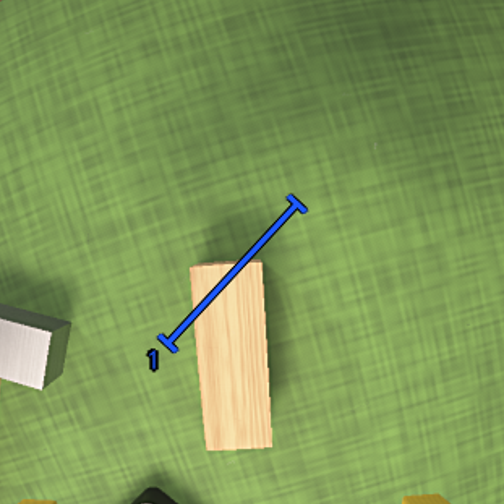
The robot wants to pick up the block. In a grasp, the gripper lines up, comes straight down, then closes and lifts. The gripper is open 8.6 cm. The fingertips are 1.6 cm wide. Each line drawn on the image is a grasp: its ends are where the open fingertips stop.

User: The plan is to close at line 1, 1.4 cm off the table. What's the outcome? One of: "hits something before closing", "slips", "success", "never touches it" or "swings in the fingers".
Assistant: slips
